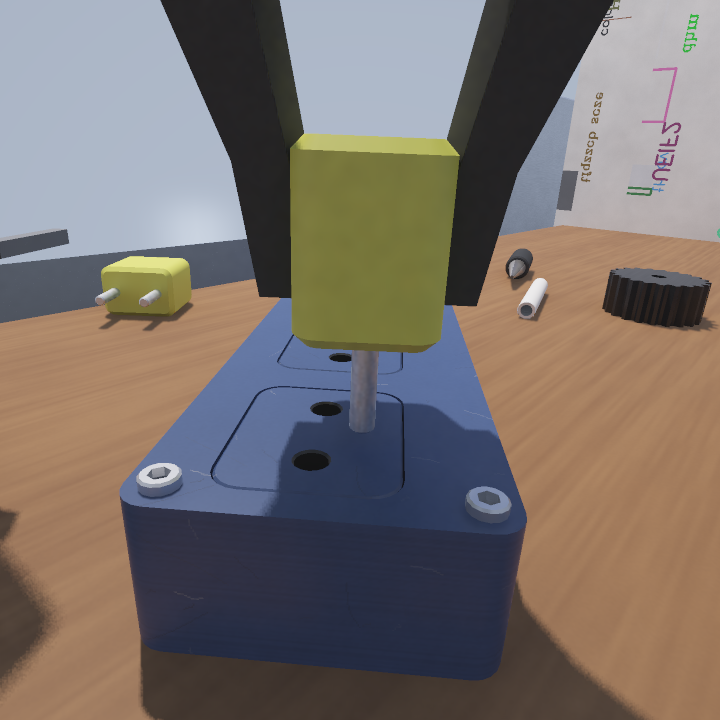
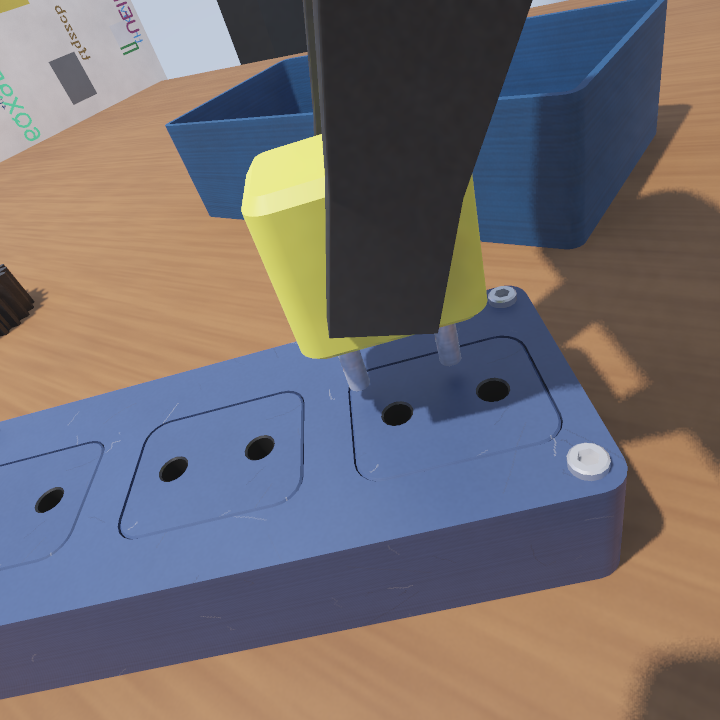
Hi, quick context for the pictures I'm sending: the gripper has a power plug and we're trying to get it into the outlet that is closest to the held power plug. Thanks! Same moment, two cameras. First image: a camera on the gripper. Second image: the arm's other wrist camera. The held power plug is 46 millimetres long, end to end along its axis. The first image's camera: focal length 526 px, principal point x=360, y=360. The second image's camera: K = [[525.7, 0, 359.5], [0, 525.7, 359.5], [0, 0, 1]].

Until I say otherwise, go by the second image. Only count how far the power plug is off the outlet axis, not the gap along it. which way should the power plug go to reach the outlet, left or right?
right
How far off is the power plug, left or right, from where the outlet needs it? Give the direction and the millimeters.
6.0 mm left
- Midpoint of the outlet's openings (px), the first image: x=319, y=431
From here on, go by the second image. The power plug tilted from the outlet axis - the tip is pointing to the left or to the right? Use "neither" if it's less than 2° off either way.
neither
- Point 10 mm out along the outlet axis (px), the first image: x=320, y=381
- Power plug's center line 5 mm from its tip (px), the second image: x=400, y=354
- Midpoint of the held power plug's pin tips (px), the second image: x=405, y=373
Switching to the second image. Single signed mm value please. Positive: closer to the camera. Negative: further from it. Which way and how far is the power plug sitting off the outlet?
-7.4
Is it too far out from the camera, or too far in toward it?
Too far out from the camera, 7.4 mm.
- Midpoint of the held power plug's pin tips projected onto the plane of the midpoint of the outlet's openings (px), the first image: x=362, y=419
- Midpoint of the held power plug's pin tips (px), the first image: x=363, y=403
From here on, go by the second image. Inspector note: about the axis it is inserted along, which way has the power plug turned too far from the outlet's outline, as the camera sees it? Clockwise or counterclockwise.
counterclockwise
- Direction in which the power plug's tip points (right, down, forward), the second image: [0.25, 0.74, 0.63]
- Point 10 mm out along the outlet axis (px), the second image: x=435, y=364
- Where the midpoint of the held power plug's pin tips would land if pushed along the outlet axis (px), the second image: x=408, y=384
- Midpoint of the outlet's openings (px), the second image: x=444, y=401
